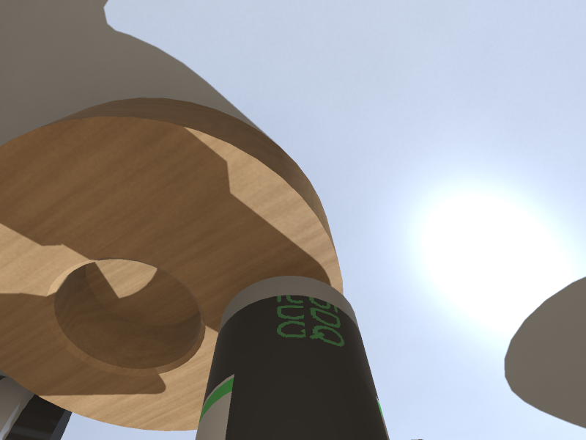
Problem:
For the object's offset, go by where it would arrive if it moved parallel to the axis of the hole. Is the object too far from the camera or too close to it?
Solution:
Too close to the camera, by 14 mm.
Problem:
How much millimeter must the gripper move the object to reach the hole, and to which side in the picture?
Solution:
41 mm to the left
